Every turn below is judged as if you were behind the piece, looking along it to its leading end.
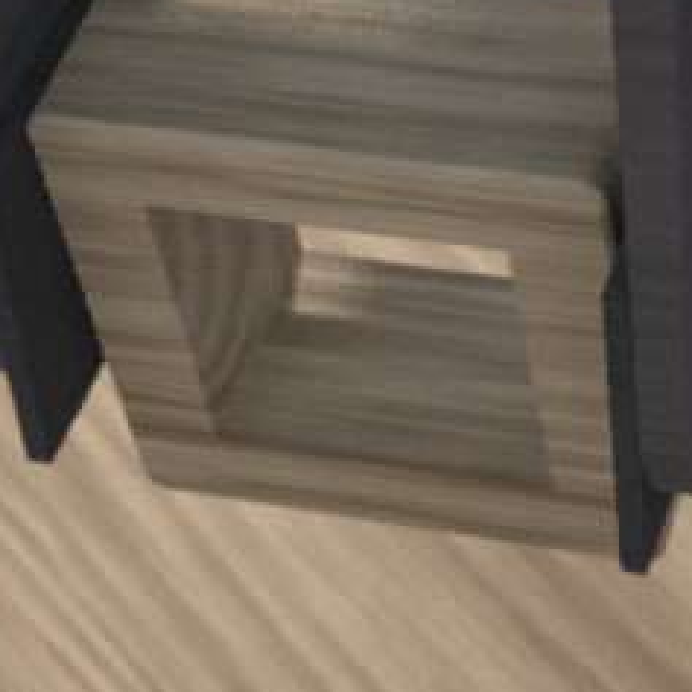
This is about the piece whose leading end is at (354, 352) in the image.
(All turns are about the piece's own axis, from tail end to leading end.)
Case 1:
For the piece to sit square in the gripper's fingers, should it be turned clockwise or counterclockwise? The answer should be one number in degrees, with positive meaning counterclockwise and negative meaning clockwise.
3

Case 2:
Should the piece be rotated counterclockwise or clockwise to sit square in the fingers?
counterclockwise
